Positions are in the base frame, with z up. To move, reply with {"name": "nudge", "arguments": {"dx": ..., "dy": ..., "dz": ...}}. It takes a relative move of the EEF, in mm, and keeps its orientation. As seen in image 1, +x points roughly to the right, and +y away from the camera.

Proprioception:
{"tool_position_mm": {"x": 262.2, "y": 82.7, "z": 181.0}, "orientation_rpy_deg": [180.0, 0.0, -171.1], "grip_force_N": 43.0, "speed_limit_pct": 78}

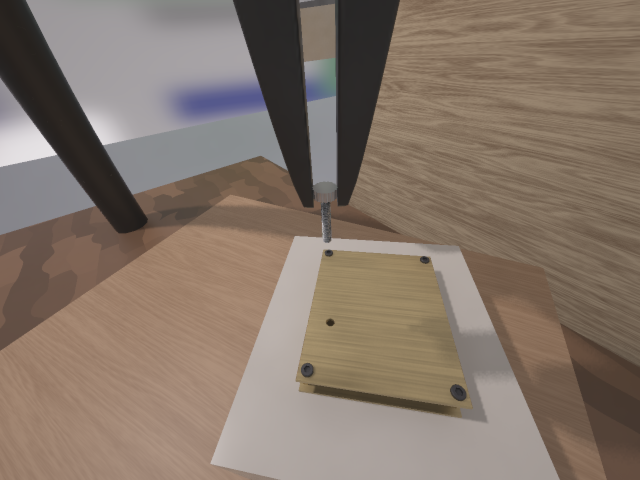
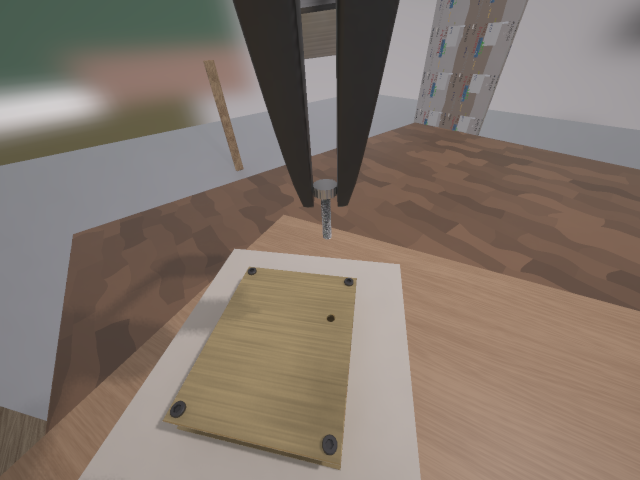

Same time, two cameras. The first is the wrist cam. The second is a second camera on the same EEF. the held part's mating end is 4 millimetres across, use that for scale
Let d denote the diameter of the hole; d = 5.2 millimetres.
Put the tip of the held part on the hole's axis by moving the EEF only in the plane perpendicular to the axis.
{"name": "nudge", "arguments": {"dx": 0.0, "dy": -0.3, "dz": 0.0}}

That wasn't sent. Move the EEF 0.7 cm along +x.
{"name": "nudge", "arguments": {"dx": 7.0, "dy": 0.0, "dz": 0.0}}
